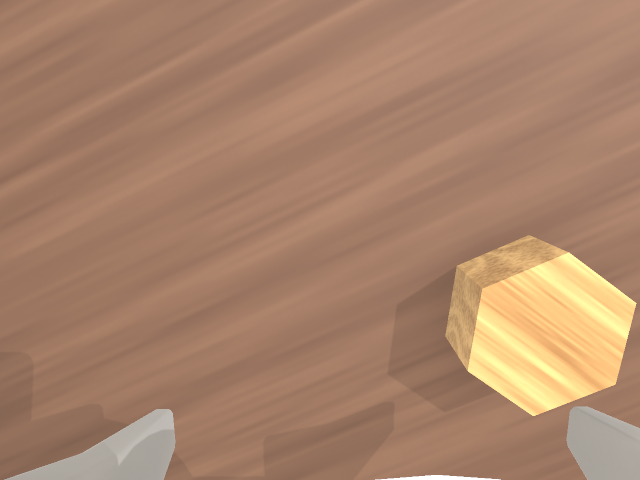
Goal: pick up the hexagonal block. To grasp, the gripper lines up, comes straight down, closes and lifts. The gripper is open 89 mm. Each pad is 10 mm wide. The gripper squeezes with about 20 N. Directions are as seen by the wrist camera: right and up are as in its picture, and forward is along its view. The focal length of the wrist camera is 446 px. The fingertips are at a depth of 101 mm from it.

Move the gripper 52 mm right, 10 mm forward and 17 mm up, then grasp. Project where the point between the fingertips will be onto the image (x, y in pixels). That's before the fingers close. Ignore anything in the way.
[574, 341]

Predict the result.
The fingers miss it, and close on air.

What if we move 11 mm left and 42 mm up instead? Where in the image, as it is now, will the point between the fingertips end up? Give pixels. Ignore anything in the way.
[322, 240]

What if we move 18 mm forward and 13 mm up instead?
[362, 351]
